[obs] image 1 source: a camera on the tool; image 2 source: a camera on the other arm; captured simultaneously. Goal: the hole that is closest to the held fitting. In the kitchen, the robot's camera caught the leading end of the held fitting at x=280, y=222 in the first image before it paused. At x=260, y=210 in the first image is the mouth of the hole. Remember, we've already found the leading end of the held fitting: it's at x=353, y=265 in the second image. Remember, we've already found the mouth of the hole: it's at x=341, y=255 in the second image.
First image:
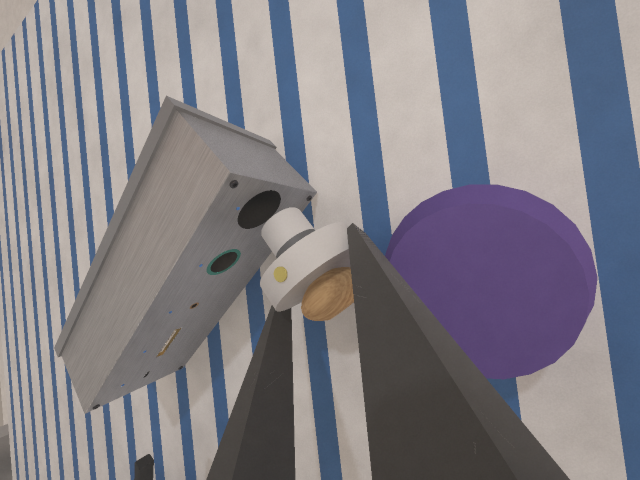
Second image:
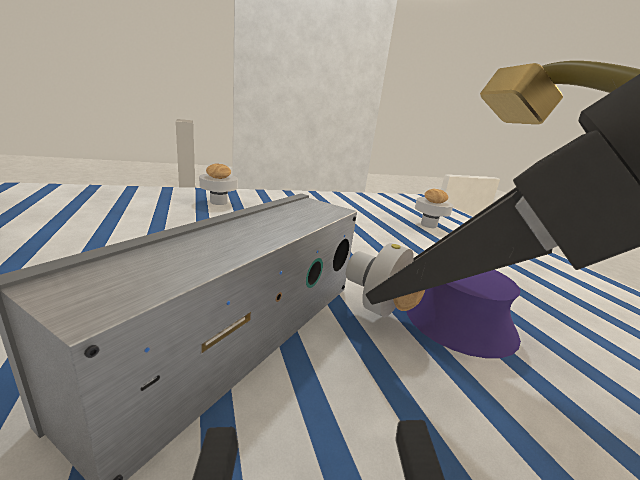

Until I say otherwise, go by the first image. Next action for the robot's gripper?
Tilt the held fitting's back end 4.8 degrees right and 2.7 degrees toward the camera, pivoting on its tip. Move the held fitting 4 mm left and 5 mm toward the camera. Then guide it straight in.
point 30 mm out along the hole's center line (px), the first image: x=291, y=247
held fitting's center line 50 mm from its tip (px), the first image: x=332, y=293
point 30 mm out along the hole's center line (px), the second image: x=374, y=266
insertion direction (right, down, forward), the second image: [-0.86, -0.29, 0.43]
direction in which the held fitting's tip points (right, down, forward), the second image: [-0.80, -0.32, 0.50]
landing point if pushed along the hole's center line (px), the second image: x=341, y=260
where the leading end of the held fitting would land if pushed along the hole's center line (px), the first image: x=268, y=208
